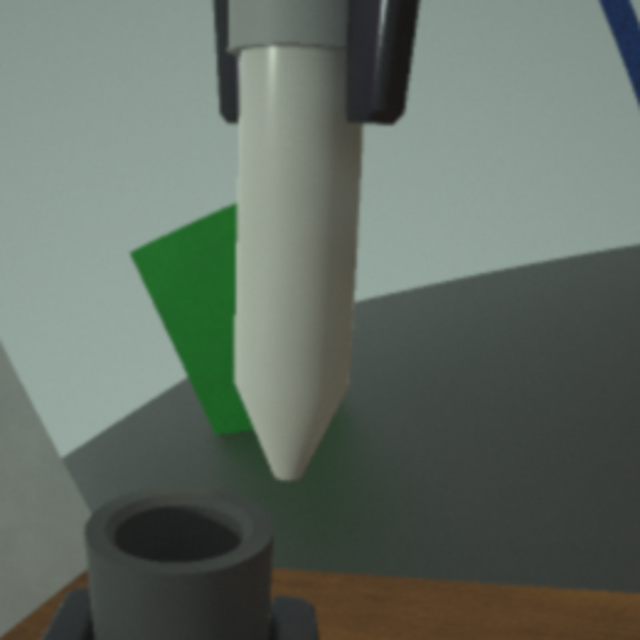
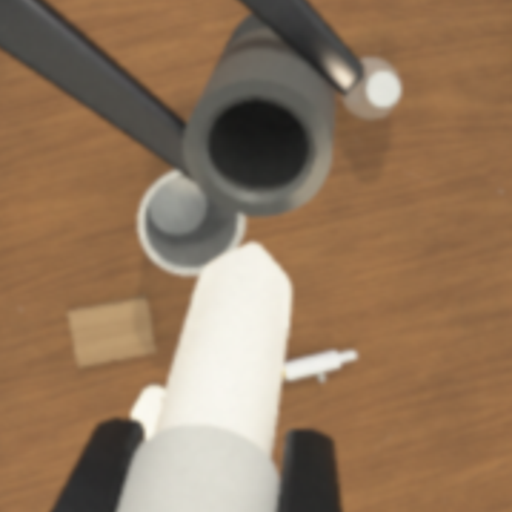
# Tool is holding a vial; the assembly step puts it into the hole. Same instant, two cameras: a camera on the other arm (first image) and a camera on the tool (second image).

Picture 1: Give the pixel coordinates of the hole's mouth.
(178, 525)
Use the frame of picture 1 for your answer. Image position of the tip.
(287, 475)
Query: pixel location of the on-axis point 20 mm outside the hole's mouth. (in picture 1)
(175, 362)
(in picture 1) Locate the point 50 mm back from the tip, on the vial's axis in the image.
(303, 71)
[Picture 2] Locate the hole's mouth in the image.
(257, 150)
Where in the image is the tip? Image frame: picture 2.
(253, 253)
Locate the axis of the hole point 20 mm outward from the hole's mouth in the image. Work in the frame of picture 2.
(241, 208)
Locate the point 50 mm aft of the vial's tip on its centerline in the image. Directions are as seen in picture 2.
(207, 469)
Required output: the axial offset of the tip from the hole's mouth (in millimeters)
2.6 mm
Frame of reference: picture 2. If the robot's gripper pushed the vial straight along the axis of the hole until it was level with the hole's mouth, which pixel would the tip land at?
(254, 245)
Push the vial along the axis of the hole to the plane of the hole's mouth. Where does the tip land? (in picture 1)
(286, 493)
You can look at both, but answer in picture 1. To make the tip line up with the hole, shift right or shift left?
Left
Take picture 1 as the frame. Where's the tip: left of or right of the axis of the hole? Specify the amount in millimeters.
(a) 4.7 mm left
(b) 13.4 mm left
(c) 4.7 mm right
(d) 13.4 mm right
d
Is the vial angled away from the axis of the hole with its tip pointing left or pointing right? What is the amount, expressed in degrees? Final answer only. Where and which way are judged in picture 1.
0.0°
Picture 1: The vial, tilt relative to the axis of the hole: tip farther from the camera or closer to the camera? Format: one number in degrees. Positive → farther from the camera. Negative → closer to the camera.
0.0
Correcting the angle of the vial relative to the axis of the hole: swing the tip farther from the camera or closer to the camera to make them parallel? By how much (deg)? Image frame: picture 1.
0.0°
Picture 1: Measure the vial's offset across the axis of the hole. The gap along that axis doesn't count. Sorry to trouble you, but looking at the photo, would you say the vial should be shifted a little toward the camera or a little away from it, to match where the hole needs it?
toward
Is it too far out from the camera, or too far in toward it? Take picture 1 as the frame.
Too far out from the camera, 9.3 mm.
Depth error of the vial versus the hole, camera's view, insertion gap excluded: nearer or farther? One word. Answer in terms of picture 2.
farther
